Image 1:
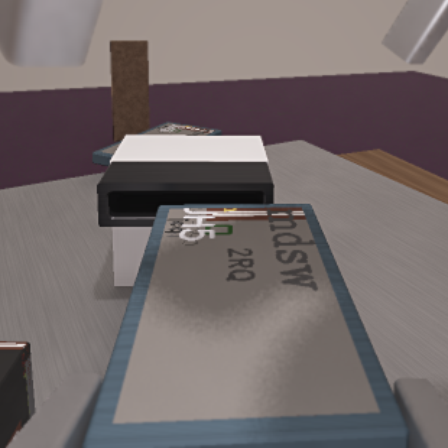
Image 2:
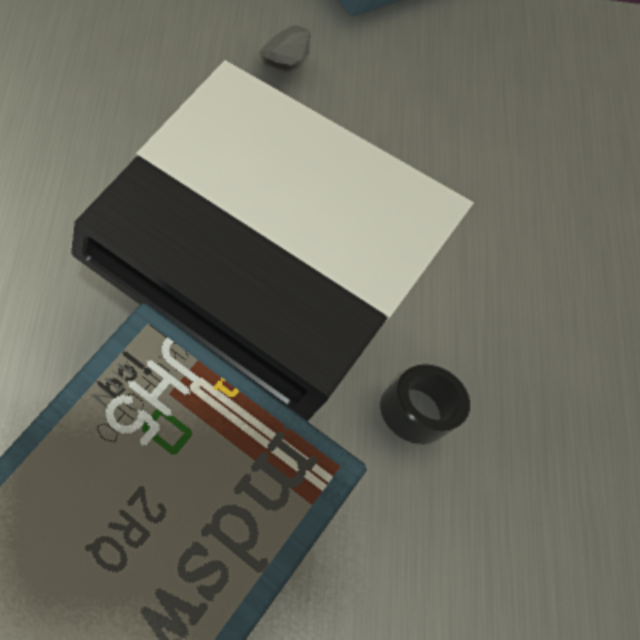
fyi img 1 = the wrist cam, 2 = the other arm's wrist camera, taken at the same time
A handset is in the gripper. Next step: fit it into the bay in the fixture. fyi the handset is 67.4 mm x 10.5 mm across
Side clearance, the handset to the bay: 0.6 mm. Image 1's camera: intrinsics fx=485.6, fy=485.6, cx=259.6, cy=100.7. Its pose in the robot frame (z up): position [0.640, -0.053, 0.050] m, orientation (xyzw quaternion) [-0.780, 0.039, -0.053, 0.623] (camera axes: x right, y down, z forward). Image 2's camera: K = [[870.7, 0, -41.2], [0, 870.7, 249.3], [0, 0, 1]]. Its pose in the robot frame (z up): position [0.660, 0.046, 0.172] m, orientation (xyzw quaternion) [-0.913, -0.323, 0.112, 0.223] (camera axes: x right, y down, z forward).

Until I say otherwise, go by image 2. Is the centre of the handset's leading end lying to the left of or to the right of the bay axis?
Right
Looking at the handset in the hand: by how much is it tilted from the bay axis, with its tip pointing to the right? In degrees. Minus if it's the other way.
1
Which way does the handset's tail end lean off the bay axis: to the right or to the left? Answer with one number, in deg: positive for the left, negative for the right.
1
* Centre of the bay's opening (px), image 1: [187, 204]
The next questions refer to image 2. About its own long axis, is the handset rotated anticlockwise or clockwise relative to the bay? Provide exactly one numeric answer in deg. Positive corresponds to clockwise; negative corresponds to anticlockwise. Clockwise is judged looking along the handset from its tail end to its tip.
-1
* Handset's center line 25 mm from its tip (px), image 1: [237, 241]
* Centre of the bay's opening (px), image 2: [187, 319]
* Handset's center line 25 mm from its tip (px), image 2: [188, 455]
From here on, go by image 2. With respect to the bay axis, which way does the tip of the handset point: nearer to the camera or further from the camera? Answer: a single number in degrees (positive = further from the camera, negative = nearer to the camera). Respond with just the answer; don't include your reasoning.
1
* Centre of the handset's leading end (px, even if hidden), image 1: [235, 214]
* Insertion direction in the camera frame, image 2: [0.67, -0.67, 0.32]
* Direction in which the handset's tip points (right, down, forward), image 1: [-0.07, -0.20, 0.98]
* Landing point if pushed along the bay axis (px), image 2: [255, 373]
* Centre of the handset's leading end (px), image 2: [246, 385]
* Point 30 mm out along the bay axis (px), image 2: [119, 400]
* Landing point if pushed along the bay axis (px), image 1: [235, 210]
